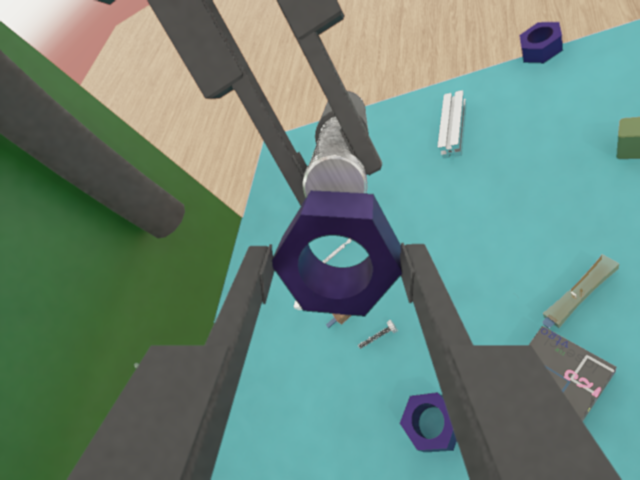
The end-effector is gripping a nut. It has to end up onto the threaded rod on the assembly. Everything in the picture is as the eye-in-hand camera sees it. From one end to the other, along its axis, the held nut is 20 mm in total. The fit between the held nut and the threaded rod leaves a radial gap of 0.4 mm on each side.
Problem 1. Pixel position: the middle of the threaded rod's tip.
(334, 187)

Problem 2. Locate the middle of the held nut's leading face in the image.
(340, 239)

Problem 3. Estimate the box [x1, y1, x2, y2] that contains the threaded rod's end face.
[305, 158, 364, 215]

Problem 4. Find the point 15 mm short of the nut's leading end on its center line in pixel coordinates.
(336, 260)

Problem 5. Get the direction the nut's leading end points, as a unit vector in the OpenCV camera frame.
[0.14, -0.48, 0.86]

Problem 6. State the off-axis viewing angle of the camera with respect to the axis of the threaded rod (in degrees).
19.5

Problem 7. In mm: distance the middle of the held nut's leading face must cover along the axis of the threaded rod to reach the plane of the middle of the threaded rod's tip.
4 mm

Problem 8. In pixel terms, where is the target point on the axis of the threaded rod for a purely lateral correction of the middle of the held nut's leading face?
(334, 191)

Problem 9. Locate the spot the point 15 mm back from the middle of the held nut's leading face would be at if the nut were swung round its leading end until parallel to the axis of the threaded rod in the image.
(339, 258)

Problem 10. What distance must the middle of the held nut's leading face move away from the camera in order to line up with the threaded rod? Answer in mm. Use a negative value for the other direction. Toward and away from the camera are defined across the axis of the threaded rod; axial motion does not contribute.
-19

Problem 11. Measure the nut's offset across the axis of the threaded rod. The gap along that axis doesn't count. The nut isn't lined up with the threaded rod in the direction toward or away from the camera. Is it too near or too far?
Too far

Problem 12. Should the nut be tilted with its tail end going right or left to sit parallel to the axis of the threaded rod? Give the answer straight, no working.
right

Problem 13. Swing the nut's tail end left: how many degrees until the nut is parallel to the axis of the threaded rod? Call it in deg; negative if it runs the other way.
-3.1
